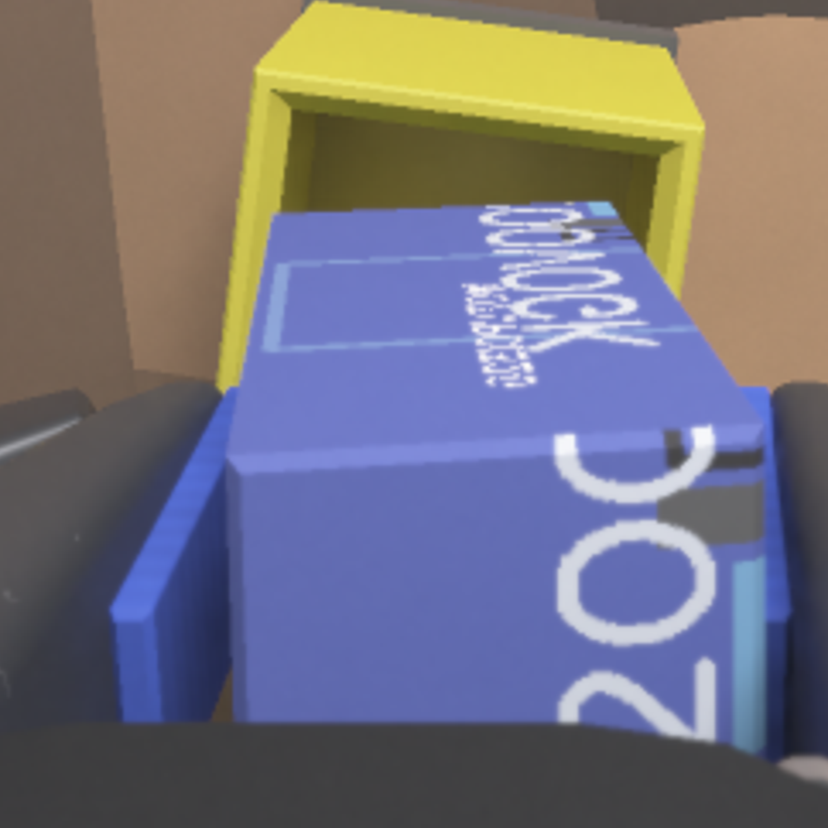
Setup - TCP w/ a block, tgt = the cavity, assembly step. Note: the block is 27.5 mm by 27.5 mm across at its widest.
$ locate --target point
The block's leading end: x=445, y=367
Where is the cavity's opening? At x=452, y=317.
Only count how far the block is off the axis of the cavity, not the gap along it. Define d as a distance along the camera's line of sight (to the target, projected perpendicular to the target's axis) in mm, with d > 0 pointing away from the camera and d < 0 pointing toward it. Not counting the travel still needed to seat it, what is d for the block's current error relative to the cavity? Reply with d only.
-1.4
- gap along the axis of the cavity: 19.4 mm
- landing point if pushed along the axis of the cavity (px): x=454, y=302
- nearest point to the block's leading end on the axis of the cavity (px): x=444, y=383
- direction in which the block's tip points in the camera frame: [-0.17, -0.10, 0.98]
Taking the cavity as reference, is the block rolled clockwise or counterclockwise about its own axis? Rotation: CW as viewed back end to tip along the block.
counterclockwise
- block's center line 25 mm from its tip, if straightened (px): x=430, y=479
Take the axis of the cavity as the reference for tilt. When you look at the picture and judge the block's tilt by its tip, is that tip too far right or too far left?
The tip is too far left.
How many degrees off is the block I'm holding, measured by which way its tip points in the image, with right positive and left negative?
-5°
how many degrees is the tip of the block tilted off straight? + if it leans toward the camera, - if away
-3°
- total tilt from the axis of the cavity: 6°
